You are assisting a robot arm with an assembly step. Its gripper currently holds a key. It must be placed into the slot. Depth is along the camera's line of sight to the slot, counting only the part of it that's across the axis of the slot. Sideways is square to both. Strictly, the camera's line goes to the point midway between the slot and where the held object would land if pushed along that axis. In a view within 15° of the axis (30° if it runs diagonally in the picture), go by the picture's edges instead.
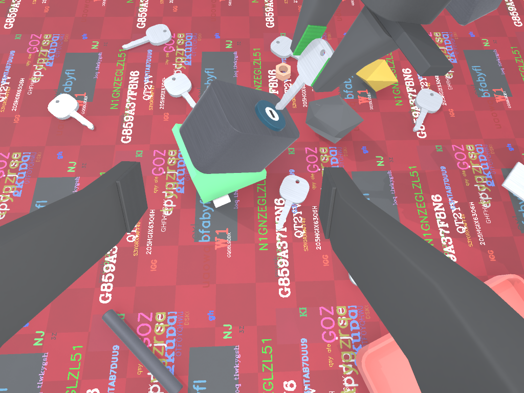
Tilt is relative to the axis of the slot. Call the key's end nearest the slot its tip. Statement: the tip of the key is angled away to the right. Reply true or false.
true
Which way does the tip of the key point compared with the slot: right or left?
Right
